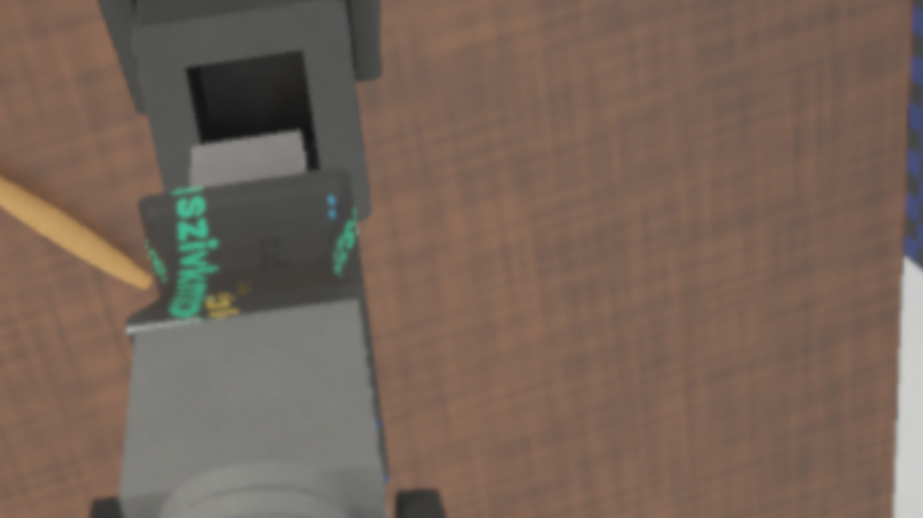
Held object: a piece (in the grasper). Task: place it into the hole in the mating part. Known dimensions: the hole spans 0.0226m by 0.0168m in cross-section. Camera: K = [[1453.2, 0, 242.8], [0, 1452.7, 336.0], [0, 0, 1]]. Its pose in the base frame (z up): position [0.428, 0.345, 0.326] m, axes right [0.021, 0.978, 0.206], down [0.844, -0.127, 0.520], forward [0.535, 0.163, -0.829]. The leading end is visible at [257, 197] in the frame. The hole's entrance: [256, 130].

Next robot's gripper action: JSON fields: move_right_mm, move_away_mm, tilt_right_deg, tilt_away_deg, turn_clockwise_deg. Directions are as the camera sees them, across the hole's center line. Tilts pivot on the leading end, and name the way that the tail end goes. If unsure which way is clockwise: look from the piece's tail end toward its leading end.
{"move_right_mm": 0.0, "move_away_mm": 0.0, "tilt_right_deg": 0, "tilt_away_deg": 0, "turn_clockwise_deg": 0}

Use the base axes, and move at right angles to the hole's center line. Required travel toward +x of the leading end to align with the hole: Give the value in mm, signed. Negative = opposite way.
0.0

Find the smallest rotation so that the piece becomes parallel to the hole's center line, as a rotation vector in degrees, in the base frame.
[0, 0, 0]

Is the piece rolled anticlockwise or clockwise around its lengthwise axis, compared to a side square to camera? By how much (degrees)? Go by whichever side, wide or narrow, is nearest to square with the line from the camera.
Anticlockwise, 7°

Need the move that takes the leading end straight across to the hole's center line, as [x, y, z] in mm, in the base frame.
[0.0, 0.0, 0.0]

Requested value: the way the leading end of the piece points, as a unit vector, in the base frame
[-0.05, 0.20, -0.98]

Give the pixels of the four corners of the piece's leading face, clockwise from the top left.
[199, 145], [294, 131], [313, 247], [222, 260]

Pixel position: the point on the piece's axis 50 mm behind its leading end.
[264, 435]

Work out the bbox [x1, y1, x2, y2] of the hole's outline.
[184, 49, 323, 206]

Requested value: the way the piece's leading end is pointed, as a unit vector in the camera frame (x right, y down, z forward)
[-0.01, -0.58, 0.82]

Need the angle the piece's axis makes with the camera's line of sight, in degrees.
30°

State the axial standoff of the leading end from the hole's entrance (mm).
19.5 mm

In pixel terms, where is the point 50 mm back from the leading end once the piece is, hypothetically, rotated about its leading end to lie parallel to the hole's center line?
[263, 435]

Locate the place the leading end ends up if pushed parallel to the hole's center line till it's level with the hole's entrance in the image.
[255, 130]
